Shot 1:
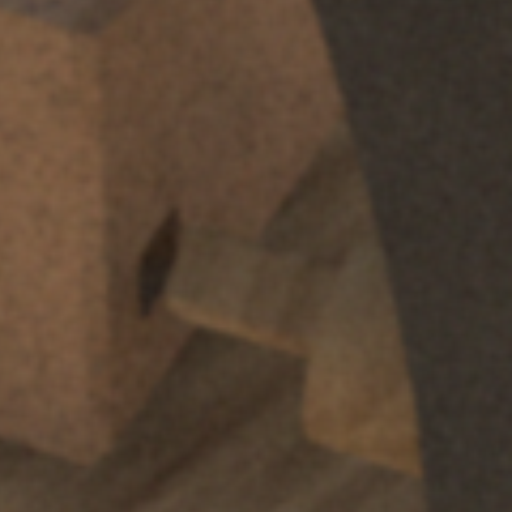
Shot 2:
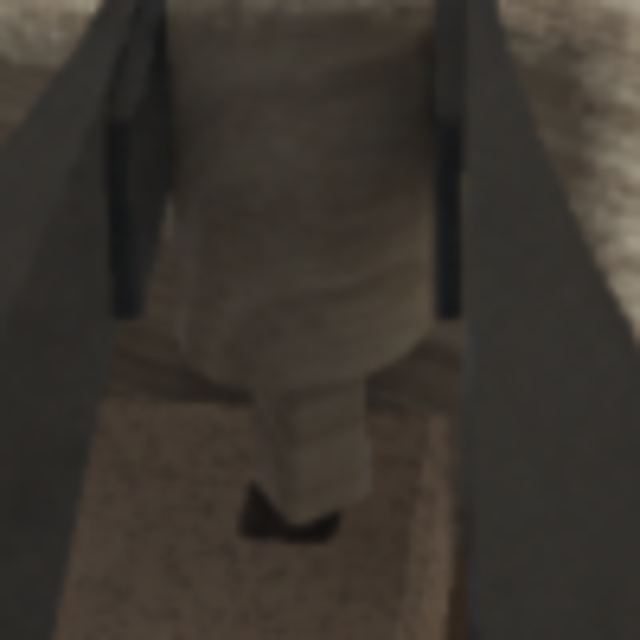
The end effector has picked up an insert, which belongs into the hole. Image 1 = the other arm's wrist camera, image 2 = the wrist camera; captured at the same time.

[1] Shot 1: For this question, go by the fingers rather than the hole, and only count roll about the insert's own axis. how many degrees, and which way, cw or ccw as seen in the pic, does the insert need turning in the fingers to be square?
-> 31° cw

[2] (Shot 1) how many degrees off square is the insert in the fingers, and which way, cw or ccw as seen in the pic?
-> 31° ccw

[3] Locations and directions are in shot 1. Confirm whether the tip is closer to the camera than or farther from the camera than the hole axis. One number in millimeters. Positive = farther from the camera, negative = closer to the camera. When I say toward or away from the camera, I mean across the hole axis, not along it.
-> -2.5

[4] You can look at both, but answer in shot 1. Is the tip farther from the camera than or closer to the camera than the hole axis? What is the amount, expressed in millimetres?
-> closer, 2.5 mm

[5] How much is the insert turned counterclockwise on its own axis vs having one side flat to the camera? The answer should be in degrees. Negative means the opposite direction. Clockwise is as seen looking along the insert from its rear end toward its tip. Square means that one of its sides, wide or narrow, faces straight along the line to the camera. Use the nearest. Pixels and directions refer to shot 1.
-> -9
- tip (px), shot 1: [186, 270]
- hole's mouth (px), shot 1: [160, 262]
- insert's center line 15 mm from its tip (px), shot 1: [362, 324]
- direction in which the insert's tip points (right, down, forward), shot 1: [-0.89, -0.29, 0.36]
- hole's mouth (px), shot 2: [292, 509]
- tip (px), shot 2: [310, 488]
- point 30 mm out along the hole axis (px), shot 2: [279, 148]
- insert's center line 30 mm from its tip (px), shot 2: [304, 122]
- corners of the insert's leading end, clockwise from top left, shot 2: [249, 478], [329, 448], [372, 498], [291, 530]
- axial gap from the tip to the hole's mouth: 3.2 mm
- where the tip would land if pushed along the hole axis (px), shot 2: [312, 525]
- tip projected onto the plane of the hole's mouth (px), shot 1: [150, 259]

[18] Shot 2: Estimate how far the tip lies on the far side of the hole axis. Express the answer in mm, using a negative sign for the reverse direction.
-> -2.0

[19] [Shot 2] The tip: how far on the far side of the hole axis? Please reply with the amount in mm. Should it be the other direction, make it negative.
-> -2.0

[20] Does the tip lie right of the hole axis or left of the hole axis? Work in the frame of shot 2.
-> right

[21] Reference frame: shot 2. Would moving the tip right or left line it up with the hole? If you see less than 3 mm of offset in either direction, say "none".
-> none
